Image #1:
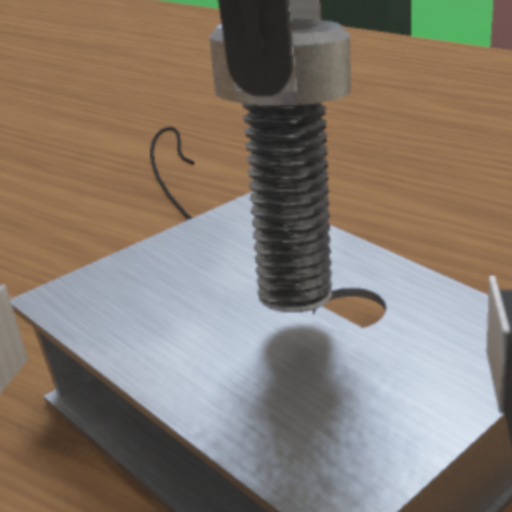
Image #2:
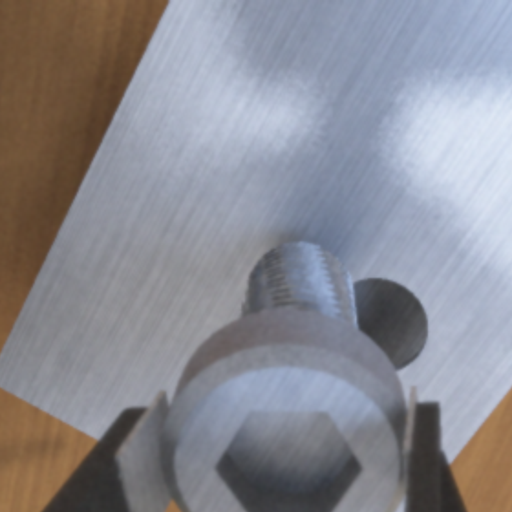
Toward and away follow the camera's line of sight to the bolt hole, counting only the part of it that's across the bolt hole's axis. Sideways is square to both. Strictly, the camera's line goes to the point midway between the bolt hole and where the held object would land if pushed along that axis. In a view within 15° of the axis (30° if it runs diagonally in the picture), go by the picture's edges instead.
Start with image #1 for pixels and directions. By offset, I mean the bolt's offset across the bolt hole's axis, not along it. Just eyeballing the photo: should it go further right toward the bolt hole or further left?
It should go further right.
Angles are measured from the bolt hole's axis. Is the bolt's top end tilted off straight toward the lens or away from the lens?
Away from the lens, 7.7 degrees.
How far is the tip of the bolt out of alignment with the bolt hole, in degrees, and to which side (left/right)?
1.9 degrees, left
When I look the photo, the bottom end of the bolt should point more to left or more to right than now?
right
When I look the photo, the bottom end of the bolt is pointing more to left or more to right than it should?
left
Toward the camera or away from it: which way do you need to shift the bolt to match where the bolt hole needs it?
Away
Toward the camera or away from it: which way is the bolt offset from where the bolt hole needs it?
Toward
